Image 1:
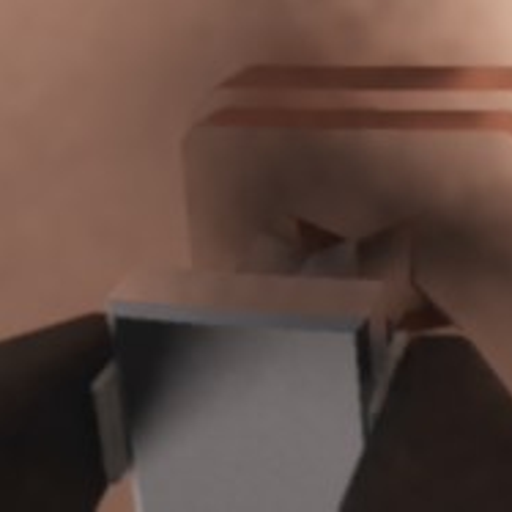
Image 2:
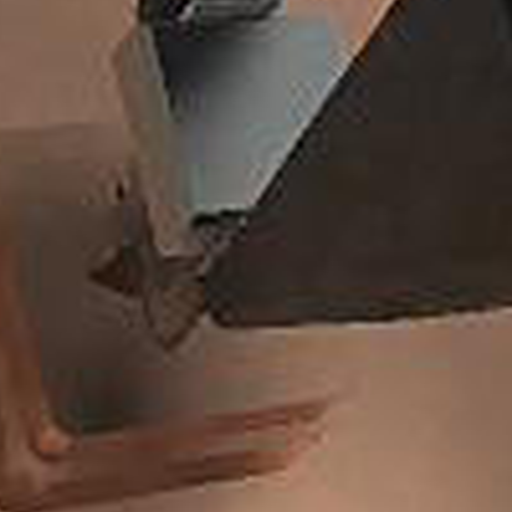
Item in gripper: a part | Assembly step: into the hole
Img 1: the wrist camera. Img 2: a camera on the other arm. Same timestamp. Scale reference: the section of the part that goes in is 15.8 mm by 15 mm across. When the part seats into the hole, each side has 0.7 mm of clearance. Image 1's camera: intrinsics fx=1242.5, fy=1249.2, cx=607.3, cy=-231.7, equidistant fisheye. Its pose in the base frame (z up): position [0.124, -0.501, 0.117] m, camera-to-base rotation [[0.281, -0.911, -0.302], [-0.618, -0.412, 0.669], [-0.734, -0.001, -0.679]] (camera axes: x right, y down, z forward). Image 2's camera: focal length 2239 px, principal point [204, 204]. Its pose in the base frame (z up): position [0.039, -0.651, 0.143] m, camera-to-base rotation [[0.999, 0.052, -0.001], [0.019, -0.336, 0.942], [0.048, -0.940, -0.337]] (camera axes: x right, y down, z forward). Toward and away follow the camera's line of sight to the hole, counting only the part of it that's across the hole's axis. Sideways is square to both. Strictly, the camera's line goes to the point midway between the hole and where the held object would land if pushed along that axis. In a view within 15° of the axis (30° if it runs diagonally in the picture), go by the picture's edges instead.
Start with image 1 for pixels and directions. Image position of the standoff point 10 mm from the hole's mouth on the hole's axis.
[335, 339]
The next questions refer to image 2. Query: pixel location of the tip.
[166, 223]
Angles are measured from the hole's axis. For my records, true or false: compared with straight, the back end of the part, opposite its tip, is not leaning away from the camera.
True
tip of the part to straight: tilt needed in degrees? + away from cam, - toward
-2°
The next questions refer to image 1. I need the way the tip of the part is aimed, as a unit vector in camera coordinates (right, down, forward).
[-0.02, 0.02, 1.00]
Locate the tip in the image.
[313, 296]
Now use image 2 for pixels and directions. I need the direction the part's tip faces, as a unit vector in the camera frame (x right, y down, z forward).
[-0.34, 0.38, 0.86]
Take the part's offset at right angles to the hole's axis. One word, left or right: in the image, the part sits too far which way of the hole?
left
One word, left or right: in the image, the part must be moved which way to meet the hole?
right
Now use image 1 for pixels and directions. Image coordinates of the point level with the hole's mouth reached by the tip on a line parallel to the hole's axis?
[314, 295]
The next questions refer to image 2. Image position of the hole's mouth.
[173, 262]
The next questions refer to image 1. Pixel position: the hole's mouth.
[357, 299]
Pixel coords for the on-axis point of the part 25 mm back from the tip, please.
[253, 413]
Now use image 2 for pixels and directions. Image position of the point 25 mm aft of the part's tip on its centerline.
[251, 126]
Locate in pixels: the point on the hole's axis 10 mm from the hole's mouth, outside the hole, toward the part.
[206, 224]
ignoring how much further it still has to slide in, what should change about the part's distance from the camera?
make it closer
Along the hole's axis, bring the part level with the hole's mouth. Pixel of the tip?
[164, 224]
